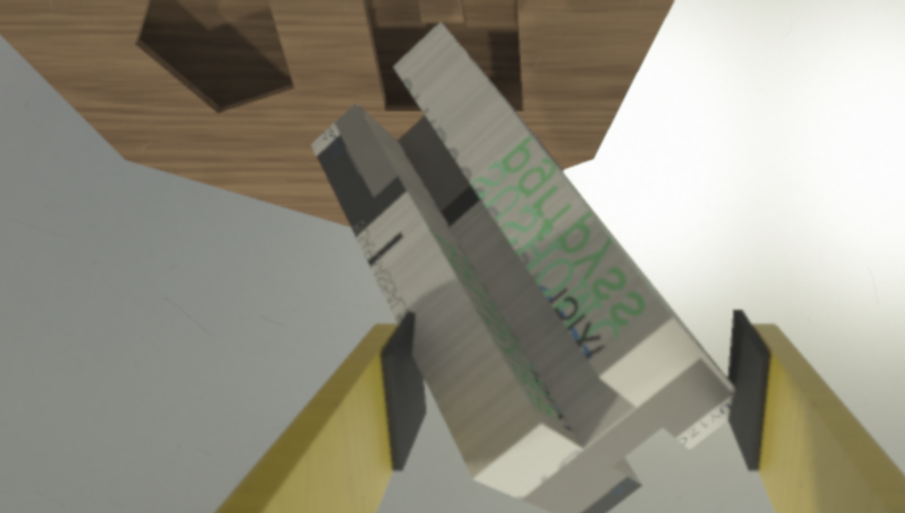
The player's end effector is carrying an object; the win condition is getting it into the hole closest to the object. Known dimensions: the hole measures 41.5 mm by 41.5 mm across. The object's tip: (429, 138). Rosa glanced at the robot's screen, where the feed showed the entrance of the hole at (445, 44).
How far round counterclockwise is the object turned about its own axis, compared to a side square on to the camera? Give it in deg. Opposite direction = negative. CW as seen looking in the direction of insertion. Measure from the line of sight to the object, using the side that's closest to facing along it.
+11
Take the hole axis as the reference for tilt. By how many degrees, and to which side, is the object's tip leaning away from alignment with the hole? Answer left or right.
26 degrees, left
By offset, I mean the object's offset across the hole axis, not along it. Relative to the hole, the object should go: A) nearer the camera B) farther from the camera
A
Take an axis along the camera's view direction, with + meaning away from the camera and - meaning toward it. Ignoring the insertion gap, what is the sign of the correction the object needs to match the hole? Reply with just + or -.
-
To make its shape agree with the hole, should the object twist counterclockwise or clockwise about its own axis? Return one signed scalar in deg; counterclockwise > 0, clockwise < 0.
-31
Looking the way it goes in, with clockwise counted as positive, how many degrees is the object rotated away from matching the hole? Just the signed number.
-31
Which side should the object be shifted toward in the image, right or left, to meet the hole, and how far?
Left, 1 mm
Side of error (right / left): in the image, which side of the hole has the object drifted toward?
Right
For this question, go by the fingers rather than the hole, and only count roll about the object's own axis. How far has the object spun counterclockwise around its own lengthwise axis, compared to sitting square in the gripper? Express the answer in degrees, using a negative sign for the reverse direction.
+31
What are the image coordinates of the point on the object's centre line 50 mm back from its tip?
(510, 262)
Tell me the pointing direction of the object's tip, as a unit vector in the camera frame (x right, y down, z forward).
[-0.45, -0.70, 0.56]
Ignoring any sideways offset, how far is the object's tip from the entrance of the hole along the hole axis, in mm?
41 mm
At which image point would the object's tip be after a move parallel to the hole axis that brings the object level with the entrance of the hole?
(447, 56)
